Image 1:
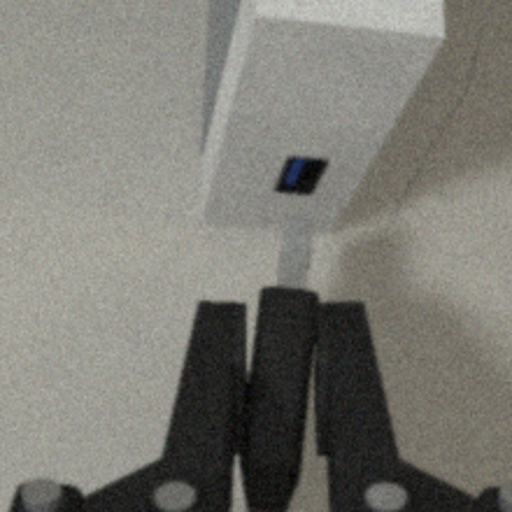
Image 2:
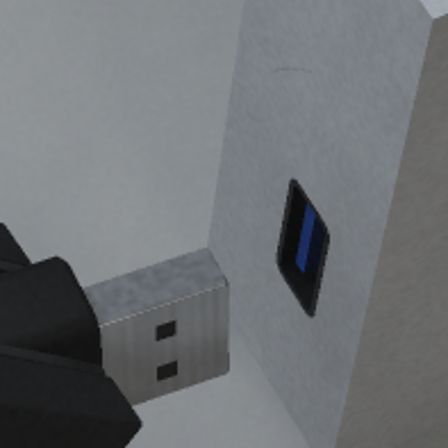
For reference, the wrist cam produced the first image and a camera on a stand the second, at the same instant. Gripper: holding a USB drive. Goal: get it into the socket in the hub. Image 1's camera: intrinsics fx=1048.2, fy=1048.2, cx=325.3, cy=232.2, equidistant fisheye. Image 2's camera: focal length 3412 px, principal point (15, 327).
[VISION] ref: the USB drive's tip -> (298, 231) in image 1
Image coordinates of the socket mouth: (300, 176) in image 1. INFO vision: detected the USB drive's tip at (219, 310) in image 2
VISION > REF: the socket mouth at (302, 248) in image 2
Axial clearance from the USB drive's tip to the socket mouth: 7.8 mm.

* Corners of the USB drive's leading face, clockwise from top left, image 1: (284, 215), (313, 219), (311, 246), (283, 243)
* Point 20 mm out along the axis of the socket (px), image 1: (299, 299)
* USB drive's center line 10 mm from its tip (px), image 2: (108, 347)
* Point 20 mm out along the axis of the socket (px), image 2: (89, 338)
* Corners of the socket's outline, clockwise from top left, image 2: (295, 182), (326, 231), (309, 313), (279, 265)
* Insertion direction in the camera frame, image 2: [0.89, -0.37, 0.26]
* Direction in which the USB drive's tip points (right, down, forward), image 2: [0.93, -0.31, 0.19]
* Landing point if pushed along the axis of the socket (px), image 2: (300, 276)
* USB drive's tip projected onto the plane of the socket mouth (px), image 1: (298, 185)
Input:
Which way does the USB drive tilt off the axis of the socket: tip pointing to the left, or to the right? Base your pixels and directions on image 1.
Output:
Right
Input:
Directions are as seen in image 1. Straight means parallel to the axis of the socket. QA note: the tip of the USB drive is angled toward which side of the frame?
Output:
Right
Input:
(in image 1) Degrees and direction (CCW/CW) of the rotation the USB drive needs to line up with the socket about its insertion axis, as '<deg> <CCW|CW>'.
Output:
9 CW
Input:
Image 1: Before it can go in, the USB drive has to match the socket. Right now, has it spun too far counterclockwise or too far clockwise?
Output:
counterclockwise
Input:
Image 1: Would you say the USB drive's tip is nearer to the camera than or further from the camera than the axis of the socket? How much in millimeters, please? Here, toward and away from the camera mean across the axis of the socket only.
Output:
Further, 4 mm
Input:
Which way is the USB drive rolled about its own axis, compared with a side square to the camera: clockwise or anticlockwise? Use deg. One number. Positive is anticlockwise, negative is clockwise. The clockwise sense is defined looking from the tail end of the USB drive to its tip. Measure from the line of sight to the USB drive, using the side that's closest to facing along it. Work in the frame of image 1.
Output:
1
